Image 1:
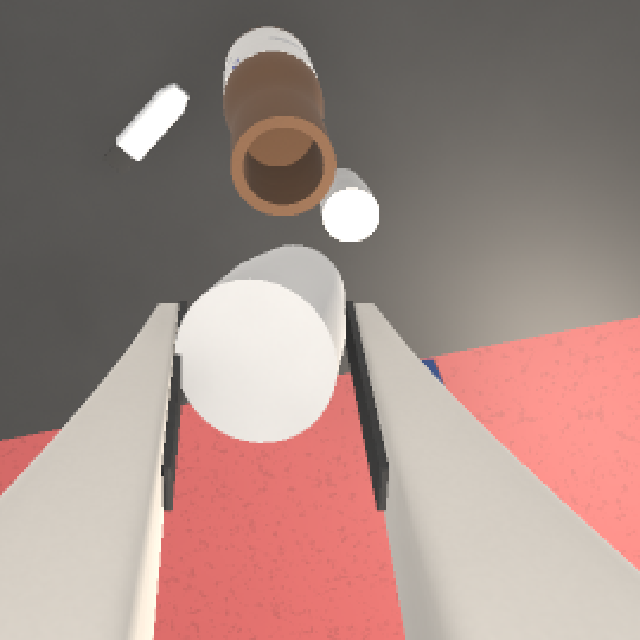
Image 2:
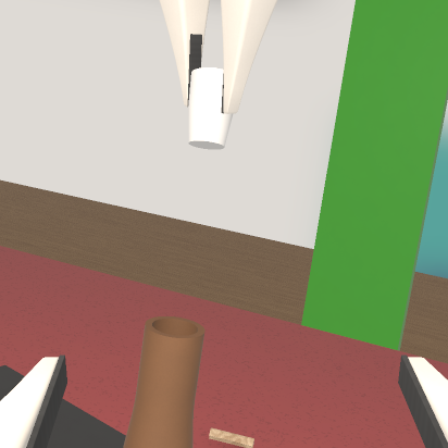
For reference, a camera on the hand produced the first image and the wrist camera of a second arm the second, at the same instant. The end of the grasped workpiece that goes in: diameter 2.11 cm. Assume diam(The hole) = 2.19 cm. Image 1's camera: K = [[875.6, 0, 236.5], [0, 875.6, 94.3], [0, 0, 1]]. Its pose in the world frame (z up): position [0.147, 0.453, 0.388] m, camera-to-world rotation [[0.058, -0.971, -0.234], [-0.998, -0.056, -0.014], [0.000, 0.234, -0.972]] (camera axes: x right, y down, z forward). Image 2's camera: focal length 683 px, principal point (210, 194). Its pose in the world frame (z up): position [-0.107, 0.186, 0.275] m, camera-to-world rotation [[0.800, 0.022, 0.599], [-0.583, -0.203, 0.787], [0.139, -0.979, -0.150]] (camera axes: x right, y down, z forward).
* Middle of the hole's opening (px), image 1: (283, 166)
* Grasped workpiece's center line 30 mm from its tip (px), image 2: (214, 82)
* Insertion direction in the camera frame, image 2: [-0.14, 0.98, 0.15]
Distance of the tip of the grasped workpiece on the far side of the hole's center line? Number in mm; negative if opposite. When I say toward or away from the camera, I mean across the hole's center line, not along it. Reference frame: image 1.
-6
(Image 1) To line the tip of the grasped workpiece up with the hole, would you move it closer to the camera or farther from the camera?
Farther
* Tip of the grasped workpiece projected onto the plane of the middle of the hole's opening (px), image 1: (274, 146)
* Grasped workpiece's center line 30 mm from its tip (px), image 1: (259, 352)
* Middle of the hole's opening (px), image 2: (175, 326)
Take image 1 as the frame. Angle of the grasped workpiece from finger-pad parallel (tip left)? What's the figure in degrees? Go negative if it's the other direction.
-14
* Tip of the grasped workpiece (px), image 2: (206, 145)
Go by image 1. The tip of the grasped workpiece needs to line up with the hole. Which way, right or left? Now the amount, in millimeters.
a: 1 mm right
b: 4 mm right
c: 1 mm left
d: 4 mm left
a
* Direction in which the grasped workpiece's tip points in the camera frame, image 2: [-0.12, 0.98, -0.14]
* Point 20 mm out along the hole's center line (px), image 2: (180, 286)
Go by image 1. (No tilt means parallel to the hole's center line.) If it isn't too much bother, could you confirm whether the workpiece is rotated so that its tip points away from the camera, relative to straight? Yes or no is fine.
Yes
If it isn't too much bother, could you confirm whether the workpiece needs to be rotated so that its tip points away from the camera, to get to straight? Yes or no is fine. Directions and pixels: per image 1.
No
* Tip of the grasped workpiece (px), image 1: (295, 293)
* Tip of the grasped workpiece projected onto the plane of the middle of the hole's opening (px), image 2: (181, 323)
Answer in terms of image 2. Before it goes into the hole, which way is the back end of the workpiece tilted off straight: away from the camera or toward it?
The back end is tilted 17° away from the camera.
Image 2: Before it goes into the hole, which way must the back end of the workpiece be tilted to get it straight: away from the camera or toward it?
The back end must be tilted 17° toward the camera.
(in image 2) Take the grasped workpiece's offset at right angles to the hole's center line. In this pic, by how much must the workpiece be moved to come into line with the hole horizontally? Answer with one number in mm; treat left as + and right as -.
+3 mm
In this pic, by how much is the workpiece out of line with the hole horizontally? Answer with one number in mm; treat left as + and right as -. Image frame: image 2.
-3 mm
